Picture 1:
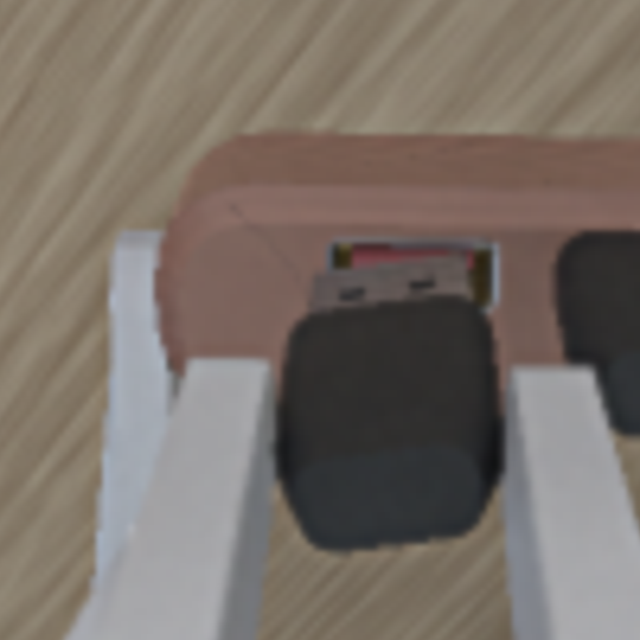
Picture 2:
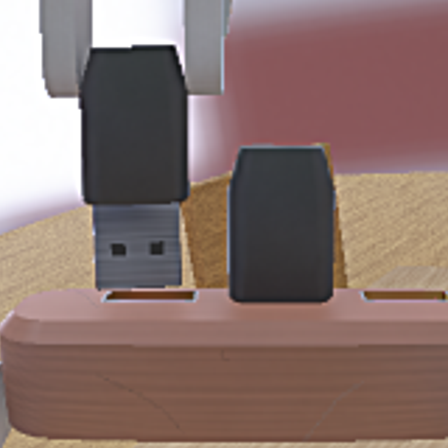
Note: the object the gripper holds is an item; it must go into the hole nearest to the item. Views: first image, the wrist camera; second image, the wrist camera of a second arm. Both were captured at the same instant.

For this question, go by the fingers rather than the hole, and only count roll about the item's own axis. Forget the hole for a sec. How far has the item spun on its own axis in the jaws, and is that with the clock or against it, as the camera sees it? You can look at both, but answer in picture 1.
10 degrees against the clock
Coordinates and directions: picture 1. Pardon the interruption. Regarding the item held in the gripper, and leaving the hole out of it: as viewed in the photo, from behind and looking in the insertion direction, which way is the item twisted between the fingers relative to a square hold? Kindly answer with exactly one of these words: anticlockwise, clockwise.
anticlockwise
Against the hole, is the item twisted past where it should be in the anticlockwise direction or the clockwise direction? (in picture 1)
anticlockwise
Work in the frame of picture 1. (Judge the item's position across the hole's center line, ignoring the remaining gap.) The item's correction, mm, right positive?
1.5 mm
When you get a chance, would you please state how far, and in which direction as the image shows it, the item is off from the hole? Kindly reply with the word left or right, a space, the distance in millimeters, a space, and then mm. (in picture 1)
left 1.5 mm
